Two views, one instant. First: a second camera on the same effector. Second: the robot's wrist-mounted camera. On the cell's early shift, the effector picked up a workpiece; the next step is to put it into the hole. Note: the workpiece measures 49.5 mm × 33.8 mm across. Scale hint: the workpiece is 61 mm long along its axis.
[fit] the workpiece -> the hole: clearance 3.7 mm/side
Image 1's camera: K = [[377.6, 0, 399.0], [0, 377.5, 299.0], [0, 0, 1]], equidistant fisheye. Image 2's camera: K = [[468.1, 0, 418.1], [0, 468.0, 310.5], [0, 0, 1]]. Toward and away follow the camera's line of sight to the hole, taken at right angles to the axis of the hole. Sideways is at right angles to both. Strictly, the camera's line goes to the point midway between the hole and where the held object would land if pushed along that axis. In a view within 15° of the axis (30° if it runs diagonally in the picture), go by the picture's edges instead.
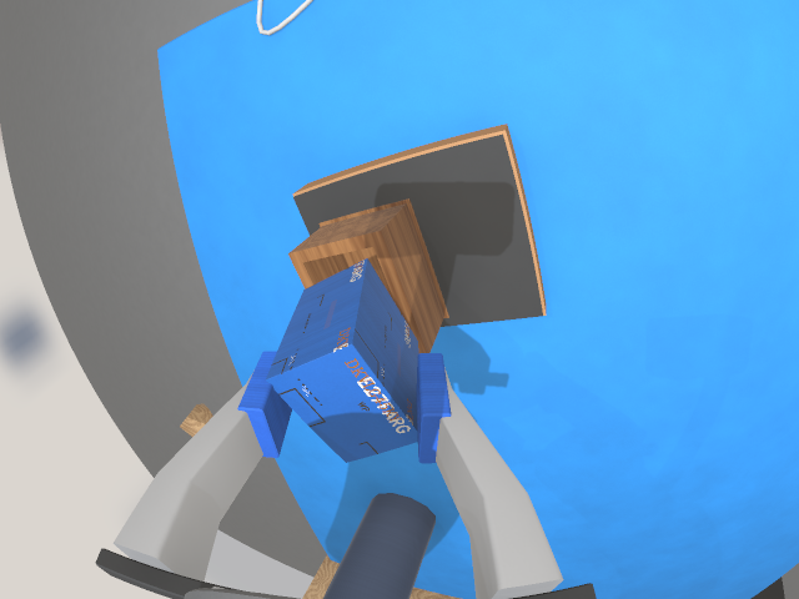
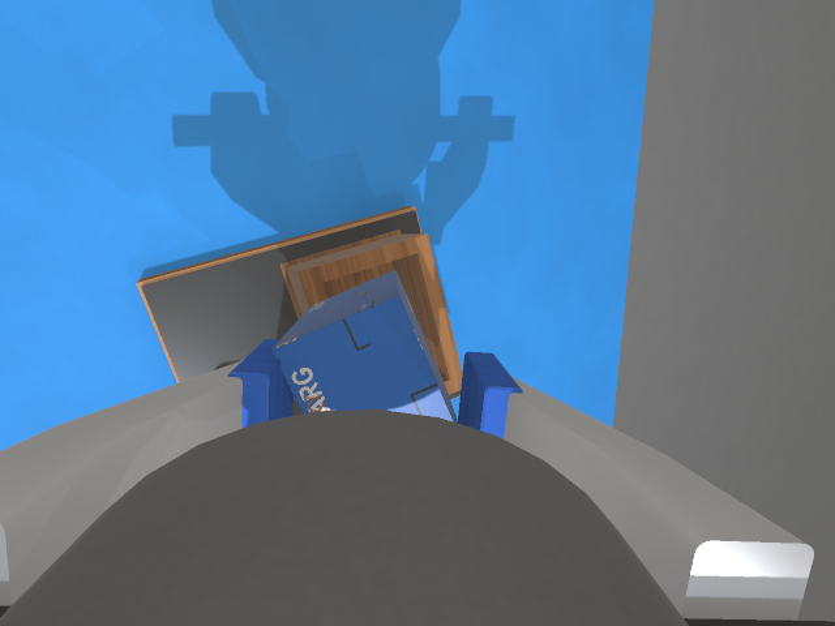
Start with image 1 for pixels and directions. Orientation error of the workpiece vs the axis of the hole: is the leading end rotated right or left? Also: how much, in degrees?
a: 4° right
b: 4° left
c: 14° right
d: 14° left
d

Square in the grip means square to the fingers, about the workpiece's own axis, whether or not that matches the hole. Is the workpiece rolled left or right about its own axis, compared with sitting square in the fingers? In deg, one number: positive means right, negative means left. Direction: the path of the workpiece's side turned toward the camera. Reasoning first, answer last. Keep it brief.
Across its leading end, its midline runs from (332, 329) to (394, 302)
Square in the fingers, that would run from (327, 316) to (398, 316)
So it's rolled about 27° left
So: -27

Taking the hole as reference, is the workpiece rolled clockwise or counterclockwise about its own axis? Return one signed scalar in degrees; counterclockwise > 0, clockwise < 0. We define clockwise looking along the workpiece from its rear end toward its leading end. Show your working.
Across its leading end, its midline runs from (332, 329) to (394, 302)
Matched to the hole, that would run from (330, 326) to (396, 305)
So it's rolled about 8° counterclockwise
So: 8

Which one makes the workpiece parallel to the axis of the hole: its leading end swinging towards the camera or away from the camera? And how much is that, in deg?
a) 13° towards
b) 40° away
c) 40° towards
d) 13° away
a

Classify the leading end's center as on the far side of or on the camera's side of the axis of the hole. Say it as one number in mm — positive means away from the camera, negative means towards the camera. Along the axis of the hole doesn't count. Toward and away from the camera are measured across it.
-6.0

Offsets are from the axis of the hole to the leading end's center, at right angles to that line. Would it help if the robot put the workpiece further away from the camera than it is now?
Yes

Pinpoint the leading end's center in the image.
(362, 316)

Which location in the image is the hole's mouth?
(357, 305)

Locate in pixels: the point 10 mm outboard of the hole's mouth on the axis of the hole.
(349, 316)

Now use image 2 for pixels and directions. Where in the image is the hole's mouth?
(389, 335)

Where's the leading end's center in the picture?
(380, 346)

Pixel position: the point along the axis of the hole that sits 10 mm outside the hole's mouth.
(398, 339)

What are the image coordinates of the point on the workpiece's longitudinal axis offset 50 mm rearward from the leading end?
(377, 394)

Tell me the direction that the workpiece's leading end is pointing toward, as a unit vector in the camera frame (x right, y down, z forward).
[-0.06, -0.19, 0.98]

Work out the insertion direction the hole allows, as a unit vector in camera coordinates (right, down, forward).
[-0.38, -0.13, 0.91]

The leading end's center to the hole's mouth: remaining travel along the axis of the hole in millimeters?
10.9 mm

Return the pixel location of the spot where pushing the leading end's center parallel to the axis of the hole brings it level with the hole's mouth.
(372, 341)

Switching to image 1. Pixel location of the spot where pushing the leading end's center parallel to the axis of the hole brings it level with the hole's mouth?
(371, 303)

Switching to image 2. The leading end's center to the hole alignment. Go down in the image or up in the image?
up

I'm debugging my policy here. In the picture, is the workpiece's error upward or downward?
Downward
